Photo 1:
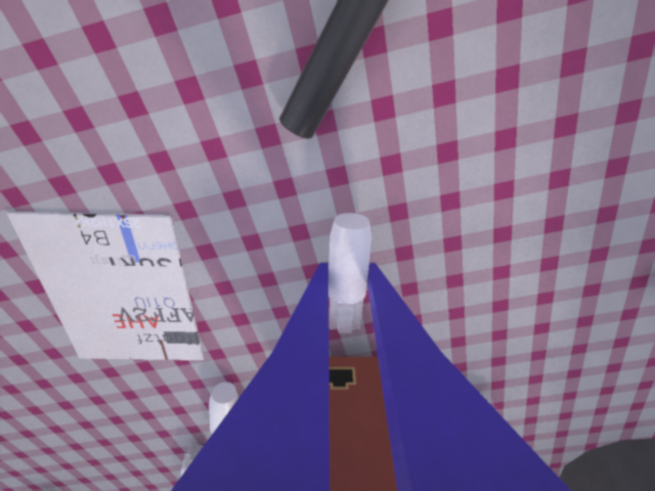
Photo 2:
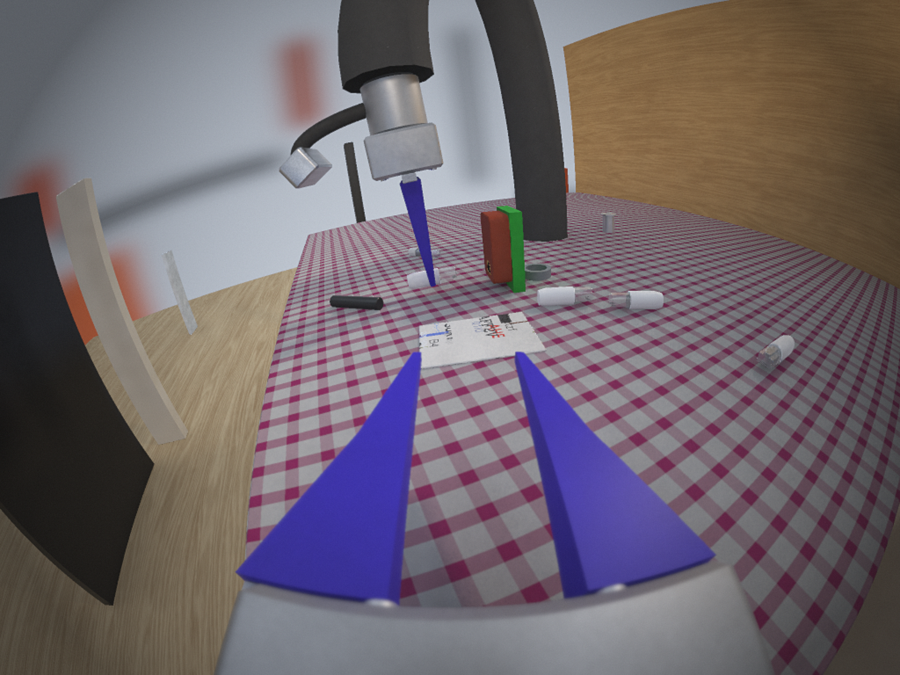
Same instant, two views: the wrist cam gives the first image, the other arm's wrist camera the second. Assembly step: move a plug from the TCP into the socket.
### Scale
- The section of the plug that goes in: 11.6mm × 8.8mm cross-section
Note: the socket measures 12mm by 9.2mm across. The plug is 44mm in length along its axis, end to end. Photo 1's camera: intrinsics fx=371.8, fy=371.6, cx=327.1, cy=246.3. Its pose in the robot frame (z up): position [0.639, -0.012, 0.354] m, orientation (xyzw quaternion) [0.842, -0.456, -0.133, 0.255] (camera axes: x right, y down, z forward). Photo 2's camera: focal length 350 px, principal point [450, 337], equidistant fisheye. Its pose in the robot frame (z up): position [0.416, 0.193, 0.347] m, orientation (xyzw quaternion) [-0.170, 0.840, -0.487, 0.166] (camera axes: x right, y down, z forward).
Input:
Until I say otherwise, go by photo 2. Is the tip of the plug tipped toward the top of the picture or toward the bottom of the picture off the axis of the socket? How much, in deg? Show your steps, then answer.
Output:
Tip at [456, 272]
30 mm back along its center line: [423, 279]
If it were straight, that would be at [423, 277]
The difference has a component of 1.5 px toward the bottom of the picture
At about 1.1 px/mm, that's 1.5 / 1.1 = 1.4 mm
Its rear end leans asin(1.4 / 30) = 3° that way, so its tip points toward the top of the picture
Answer: Up, 3°
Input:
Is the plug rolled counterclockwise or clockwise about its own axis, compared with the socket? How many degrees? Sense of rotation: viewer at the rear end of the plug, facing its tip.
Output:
Clockwise, 1°
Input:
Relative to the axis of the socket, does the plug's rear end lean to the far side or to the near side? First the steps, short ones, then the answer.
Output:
If it were straight, the plug would be seen about 85° from end-on
It's seen about 88° from end-on
Its rear end leans 88 - 85 = 3° to the far side, so its tip points to the near side
Answer: Far side
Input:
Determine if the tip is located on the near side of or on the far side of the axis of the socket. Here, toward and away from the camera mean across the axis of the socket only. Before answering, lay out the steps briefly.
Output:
Photo 2: tip at [456, 272], socket at [488, 267]
Photo 1: tip at [344, 323], socket at [339, 375]
Let g be the gap along the axis, d the offset away from photo 2's camera, and s the offset downward in photo 2
s ≈ 0.5 mm
In photo 2 it looks 29.8 mm out along the axis: 0.98 g + 0.17 d = 29.8
In photo 1 it looks 1.3 mm across the axis (right is positive): 0.93 d - 0.37 s = 1.3
Solving: g = 30.1 mm, d = 1.6 mm
Answer: Far side
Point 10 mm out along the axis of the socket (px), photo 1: [339, 360]
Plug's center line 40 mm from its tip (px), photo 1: [351, 231]
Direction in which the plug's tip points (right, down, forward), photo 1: [-0.03, 0.86, 0.50]
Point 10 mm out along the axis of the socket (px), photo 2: [477, 269]
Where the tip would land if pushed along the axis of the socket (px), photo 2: [488, 268]
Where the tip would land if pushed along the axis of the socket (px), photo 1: [342, 373]
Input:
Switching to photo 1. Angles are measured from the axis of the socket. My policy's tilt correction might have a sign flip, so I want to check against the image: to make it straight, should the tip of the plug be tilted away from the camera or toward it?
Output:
The tip should be tilted away from the camera.
